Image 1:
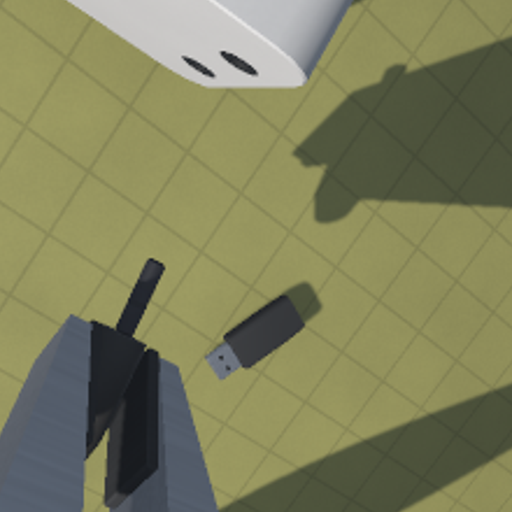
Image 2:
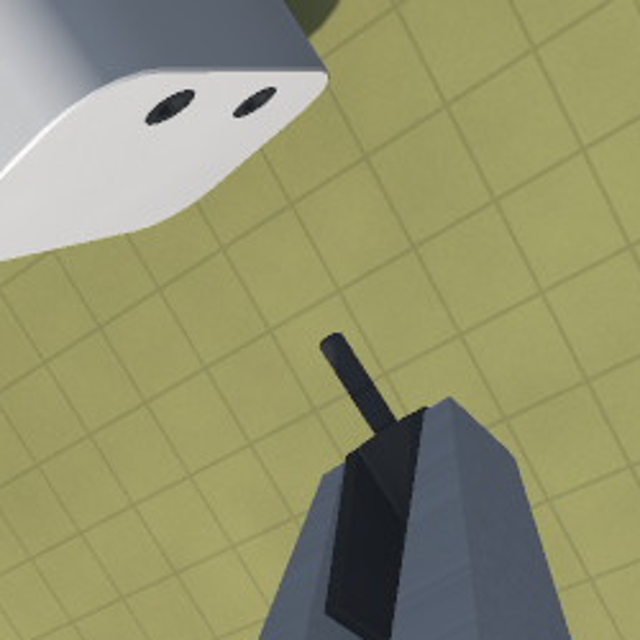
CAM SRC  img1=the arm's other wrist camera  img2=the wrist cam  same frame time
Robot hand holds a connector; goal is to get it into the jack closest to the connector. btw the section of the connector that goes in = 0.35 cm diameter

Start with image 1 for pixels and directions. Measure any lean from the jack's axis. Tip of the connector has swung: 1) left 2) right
1
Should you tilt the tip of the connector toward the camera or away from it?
toward
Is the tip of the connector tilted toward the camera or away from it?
away
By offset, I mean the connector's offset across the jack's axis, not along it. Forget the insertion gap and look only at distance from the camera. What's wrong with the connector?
Too close to the camera.
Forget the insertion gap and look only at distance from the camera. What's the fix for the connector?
Move it away from the camera.
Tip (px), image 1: (157, 261)
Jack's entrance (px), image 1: (239, 63)
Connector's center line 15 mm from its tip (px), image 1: (120, 339)
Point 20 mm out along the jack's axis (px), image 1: (180, 171)
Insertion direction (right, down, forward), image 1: [0.49, -0.85, -0.19]
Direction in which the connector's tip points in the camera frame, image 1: [0.43, -0.90, -0.11]
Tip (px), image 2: (328, 337)
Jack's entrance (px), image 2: (170, 107)
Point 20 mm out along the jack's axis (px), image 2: (260, 242)
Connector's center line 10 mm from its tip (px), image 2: (370, 403)
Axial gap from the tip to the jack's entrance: 35 mm
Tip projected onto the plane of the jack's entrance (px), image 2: (166, 94)
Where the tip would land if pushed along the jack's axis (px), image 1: (261, 72)
